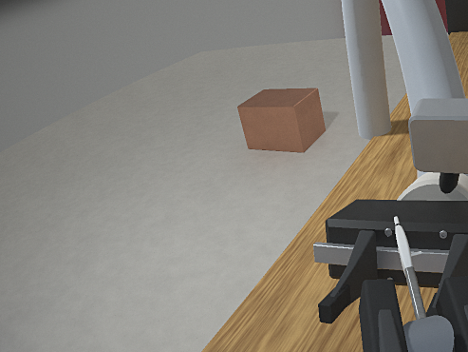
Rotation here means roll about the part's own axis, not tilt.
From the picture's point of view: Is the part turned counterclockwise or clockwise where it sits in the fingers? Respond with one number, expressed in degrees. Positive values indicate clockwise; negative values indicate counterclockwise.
-17

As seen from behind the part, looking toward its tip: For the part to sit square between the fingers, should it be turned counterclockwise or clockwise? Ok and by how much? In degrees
clockwise, 17°
